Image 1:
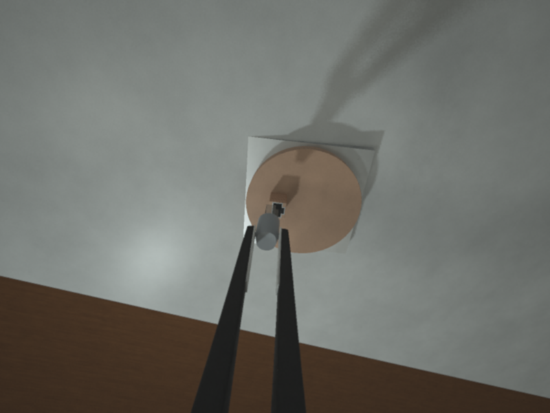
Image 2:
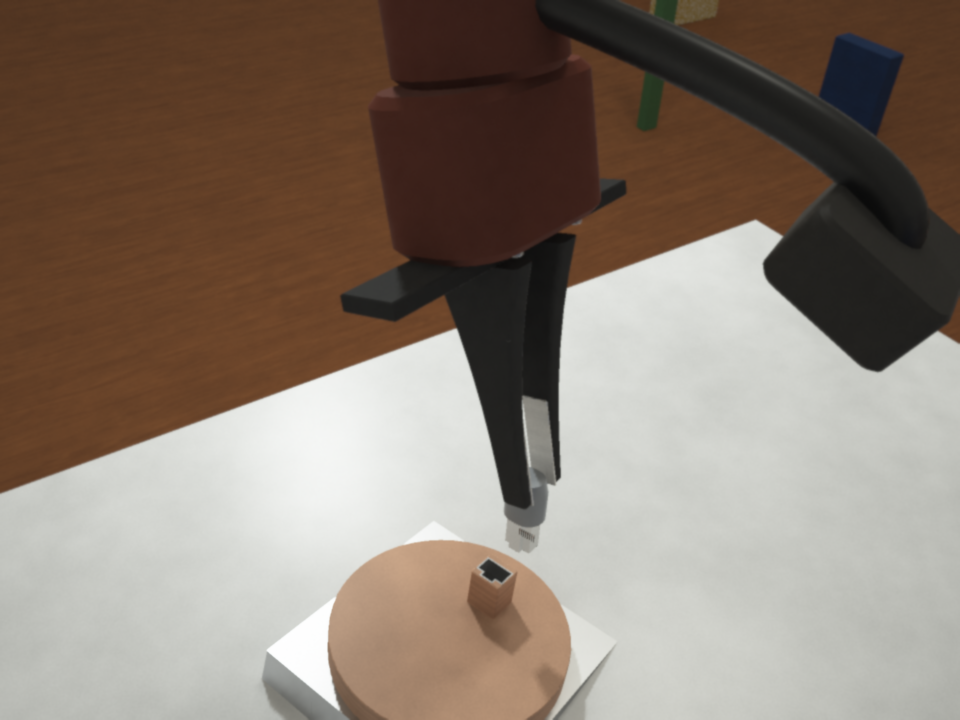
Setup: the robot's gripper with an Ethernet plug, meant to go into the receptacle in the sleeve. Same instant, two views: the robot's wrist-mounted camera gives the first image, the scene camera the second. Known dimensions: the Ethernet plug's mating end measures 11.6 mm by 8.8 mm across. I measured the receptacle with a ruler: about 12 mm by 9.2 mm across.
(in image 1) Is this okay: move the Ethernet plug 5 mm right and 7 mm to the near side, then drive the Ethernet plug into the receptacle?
No. That move goes the wrong way. Tilt the Ethernet plug's tail end 4 deg to the near side, pivoting on its tip. Move the Ethernet plug 5 mm right and 7 mm to the far side. Then slide it straight in.
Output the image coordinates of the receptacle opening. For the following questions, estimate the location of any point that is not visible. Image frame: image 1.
(276, 210)
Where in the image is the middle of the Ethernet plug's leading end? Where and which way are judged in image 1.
(270, 211)
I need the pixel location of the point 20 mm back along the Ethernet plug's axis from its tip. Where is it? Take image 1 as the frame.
(268, 227)
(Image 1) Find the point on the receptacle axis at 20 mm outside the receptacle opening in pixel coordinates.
(275, 222)
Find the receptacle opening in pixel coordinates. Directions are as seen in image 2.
(494, 570)
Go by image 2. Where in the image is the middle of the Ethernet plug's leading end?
(521, 543)
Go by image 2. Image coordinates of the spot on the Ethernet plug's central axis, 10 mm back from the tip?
(523, 524)
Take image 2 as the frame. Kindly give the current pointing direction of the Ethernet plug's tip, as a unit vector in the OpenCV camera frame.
[-0.06, 0.86, 0.51]
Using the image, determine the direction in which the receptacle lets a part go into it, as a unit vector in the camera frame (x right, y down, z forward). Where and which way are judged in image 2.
[-0.12, 0.83, 0.55]
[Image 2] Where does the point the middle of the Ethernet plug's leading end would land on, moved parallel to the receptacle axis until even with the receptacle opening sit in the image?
(515, 574)
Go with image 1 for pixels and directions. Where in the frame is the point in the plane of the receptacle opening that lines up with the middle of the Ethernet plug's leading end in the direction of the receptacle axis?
(272, 201)
